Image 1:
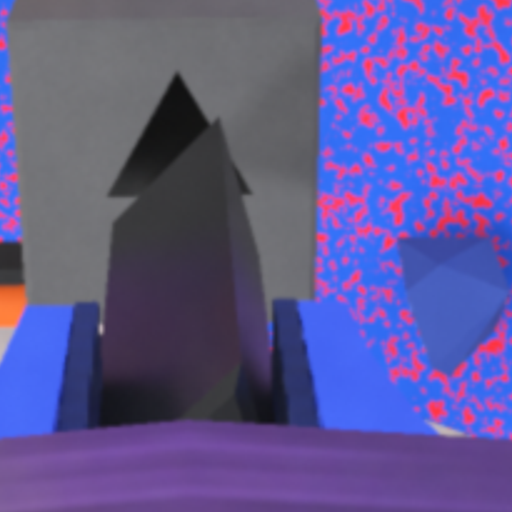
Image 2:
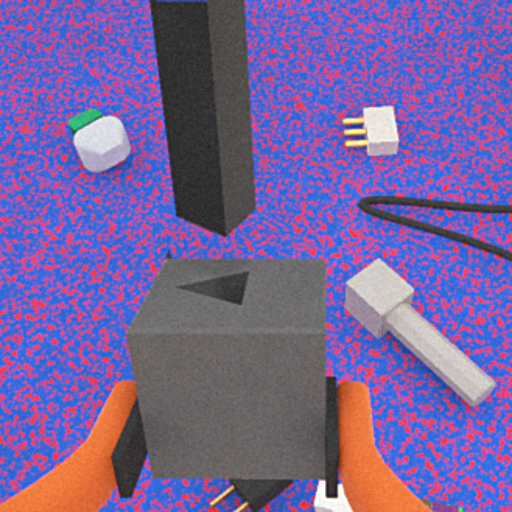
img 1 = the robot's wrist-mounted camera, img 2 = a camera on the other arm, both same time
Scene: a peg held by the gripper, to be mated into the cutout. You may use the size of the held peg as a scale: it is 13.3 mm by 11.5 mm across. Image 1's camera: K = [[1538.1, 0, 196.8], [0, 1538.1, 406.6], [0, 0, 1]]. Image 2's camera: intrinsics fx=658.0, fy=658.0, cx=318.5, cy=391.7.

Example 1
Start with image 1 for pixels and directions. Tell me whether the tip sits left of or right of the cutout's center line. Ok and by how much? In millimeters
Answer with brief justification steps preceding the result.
Tip at [196, 195], cutout at [178, 155]
Gap along the axis ≈ 10.3 mm
Pushed straight in, it lands at [195, 158]
Its miss has a component of 16.5 px right
Scale that way ≈ 10.72 px/mm
Offset = 16.5 / 10.72 = 1.5 mm
Answer: right, 1.5 mm

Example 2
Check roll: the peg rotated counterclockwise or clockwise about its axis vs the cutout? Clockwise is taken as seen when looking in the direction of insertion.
clockwise

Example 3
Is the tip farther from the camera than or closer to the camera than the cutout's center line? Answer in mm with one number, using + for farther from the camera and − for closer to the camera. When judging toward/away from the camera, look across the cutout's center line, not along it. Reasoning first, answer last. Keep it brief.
Image 1: tip at [196, 195], cutout at [178, 155]
Image 2: tip at [220, 225], cutout at [222, 287]
Let g be the gap along the axis, d the offset away from image 1's camera, and s the offset to the right in image 1
s ≈ 1.5 mm
In image 1 it looks 3.5 mm out along the axis: 0.32 g + 0.95 d - 0.02 s = 3.5
In image 2 it looks 10.0 mm out along the axis: 0.91 g - 0.06 d + 0.4 s = 10.0
Solving: g = 10.3 mm, d = 0.2 mm
Answer: 0.2
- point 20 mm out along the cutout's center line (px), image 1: [179, 233]
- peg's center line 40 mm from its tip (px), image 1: [205, 409]
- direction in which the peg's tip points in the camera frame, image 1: [-0.01, -0.46, 0.89]
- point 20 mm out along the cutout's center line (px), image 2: [211, 166]
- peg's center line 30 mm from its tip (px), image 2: [201, 12]
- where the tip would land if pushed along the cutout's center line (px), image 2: [225, 283]
